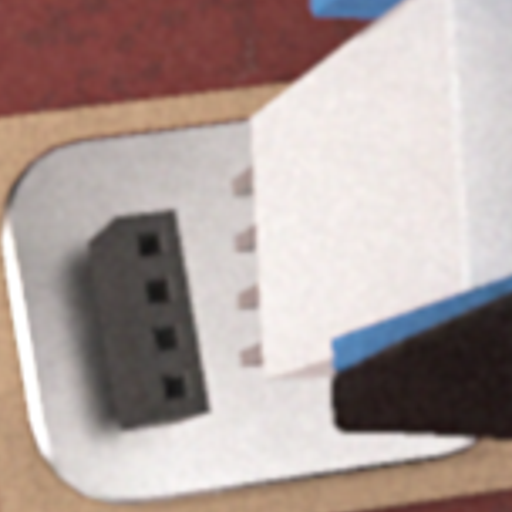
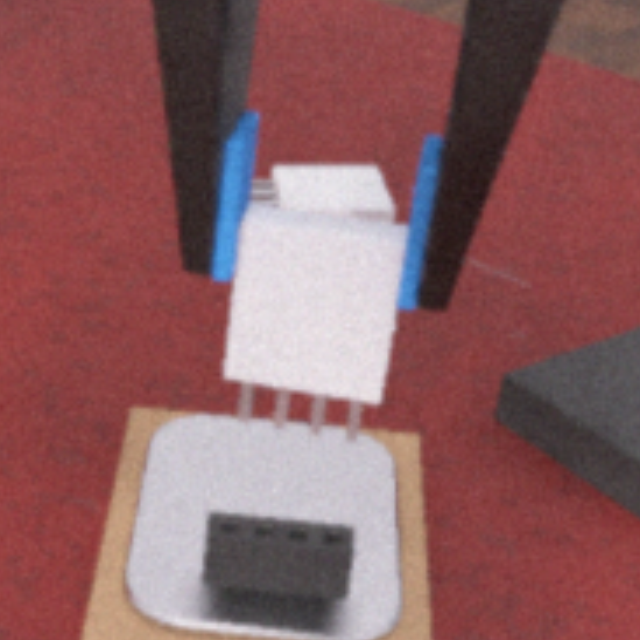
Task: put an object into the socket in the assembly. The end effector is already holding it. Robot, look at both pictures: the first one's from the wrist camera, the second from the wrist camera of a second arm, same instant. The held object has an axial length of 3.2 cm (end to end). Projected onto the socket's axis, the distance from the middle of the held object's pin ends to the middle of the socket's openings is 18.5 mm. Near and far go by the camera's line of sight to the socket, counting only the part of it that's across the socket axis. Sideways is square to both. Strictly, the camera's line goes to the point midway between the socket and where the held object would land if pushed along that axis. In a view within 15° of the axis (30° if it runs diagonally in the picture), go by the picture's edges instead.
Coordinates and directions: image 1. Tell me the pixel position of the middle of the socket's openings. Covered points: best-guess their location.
(163, 314)
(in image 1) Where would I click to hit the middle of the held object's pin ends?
(244, 273)
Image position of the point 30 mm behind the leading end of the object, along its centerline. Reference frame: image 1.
(482, 150)
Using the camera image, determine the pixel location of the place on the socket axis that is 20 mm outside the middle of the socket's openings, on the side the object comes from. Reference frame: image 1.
(254, 260)
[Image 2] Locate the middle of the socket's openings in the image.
(280, 531)
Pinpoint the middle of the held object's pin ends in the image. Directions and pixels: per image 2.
(297, 429)
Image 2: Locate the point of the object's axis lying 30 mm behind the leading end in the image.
(324, 235)
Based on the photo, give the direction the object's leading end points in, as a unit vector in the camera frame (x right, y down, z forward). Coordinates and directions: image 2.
[-0.02, 0.84, 0.54]
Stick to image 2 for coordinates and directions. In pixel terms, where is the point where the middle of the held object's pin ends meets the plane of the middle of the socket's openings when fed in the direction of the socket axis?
(285, 533)
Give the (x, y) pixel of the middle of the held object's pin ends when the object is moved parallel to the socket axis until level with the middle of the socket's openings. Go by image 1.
(161, 321)
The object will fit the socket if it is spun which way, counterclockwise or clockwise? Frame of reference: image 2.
counterclockwise
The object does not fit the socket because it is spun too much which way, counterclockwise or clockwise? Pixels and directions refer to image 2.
clockwise
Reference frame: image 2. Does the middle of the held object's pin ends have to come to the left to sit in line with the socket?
Yes
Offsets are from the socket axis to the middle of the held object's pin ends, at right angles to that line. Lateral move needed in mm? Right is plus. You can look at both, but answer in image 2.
-0.7 mm
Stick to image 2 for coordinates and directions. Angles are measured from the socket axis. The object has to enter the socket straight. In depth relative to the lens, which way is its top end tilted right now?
Away from the lens
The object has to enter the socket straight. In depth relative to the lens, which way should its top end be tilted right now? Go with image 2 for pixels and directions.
Toward the lens
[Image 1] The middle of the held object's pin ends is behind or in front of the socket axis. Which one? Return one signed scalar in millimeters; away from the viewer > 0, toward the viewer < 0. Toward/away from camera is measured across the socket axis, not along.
-0.6
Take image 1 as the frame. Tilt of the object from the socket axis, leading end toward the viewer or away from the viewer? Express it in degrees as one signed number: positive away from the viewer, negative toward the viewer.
-1
